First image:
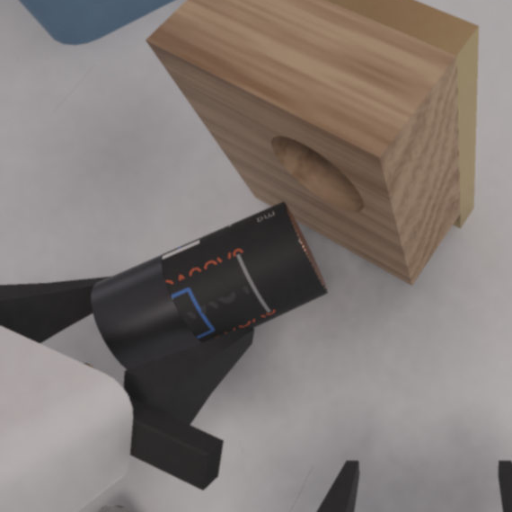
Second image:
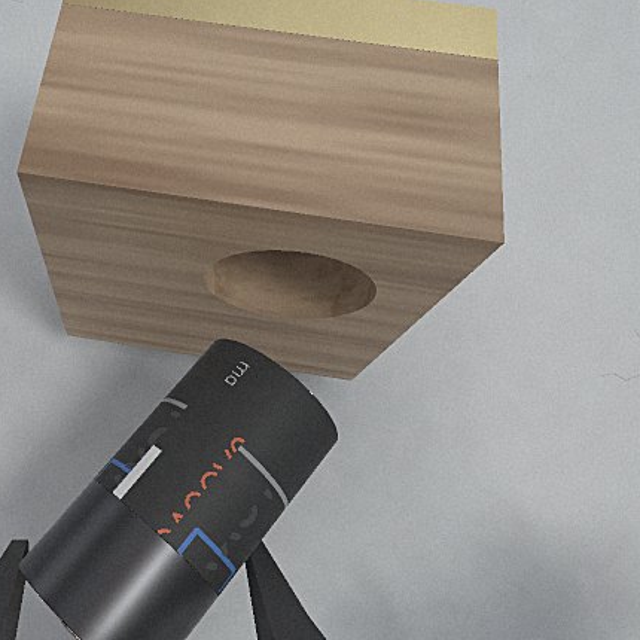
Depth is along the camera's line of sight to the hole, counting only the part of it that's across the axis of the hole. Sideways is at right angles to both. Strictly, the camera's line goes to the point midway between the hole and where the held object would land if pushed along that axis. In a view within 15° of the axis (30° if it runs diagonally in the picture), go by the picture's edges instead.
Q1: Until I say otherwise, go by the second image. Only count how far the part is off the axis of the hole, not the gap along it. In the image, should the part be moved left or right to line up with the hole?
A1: Right
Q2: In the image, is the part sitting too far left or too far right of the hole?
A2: Left
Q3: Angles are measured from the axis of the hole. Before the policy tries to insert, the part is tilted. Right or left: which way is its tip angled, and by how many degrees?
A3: Right, 31 degrees
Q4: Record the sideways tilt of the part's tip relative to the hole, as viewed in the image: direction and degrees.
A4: Right, 31°
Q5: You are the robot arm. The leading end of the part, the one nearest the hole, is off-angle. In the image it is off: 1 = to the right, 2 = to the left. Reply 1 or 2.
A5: 1
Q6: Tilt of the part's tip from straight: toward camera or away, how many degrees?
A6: Away, 6°
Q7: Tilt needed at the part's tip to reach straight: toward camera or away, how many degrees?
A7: Toward, 6°
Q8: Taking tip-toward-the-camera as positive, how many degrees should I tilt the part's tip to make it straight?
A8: 6 degrees
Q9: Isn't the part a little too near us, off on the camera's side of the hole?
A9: No
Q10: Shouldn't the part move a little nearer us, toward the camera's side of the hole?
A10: Yes
